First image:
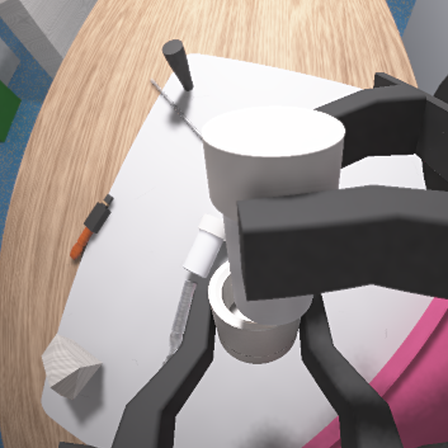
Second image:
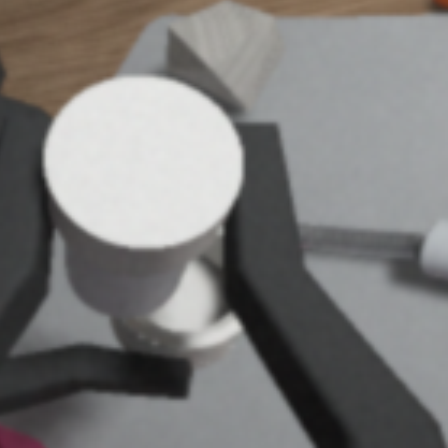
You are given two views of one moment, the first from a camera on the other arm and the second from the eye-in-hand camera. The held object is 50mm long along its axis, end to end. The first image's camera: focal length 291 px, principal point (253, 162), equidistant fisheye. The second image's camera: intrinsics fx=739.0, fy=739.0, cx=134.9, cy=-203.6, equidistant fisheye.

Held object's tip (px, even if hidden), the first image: (273, 294)
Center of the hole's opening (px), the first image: (256, 288)
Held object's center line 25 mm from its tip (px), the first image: (273, 229)
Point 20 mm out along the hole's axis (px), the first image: (256, 249)
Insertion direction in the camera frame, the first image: [0.02, 0.87, 0.50]
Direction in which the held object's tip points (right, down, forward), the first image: [0.04, 0.89, 0.45]
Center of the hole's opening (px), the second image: (186, 274)
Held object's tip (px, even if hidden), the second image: (124, 266)
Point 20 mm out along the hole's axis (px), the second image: (192, 244)
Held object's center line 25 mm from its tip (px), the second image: (132, 222)
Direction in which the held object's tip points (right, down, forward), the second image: [-0.07, 0.81, 0.58]
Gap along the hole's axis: 14 mm
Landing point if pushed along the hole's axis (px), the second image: (124, 284)
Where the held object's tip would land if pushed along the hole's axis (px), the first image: (271, 317)
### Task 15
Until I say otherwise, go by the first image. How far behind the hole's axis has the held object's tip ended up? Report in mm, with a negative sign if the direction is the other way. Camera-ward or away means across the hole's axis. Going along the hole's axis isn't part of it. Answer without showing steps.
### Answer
-12
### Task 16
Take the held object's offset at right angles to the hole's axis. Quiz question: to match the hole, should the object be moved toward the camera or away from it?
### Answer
Away from it
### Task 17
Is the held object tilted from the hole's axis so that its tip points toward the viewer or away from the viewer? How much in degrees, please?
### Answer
3° toward
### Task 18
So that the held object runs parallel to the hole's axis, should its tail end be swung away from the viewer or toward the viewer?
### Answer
Toward
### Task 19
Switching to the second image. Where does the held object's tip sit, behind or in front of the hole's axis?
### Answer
In front
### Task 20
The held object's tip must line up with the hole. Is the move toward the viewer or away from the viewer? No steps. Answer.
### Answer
Away
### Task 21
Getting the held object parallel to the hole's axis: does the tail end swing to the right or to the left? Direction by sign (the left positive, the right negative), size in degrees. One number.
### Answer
3
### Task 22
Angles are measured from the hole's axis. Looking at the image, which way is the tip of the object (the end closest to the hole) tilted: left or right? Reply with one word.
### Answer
left
